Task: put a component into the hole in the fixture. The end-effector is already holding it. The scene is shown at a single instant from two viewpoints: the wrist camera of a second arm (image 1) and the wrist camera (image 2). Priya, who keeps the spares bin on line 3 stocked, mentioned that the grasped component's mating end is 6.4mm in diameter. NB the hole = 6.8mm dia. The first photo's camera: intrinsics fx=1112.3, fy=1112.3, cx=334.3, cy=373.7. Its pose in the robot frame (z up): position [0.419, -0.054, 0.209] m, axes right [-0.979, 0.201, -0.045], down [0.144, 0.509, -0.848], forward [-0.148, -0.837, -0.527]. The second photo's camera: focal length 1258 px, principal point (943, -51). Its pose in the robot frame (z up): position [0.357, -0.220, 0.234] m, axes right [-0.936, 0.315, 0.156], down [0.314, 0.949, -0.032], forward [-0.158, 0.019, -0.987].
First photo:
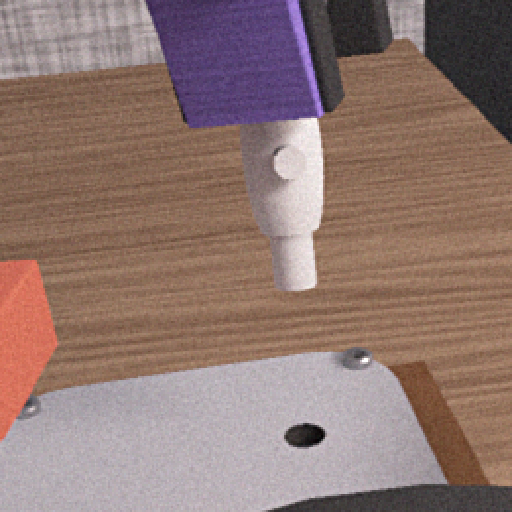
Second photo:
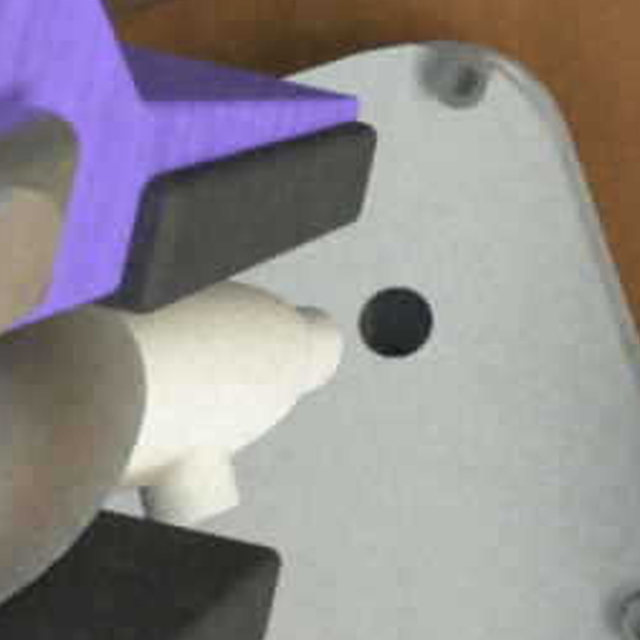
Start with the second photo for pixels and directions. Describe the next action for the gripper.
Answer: Swing the component's tail end 4.0 deg to the right and 11.0 deg toward the bottom of the picture, pivoting on its tip. Shift the component 1 mm to the right and 4 mm toward the bottom of the picture. Then slide it straight in.
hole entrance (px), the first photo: (304, 435)
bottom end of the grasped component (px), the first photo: (295, 285)
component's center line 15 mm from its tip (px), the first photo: (285, 188)
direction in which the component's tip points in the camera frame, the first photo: [0.09, 0.93, 0.35]
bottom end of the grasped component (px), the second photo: (299, 349)
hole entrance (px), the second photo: (395, 322)
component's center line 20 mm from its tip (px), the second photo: (163, 377)
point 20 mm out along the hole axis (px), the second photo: (327, 388)
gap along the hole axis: 25 mm
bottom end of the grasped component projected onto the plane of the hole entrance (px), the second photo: (390, 276)
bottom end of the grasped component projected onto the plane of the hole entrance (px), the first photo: (305, 420)

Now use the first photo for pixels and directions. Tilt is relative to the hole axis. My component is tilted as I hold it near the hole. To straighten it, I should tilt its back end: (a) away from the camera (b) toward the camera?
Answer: b

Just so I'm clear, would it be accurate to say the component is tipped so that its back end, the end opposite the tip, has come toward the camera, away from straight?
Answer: No
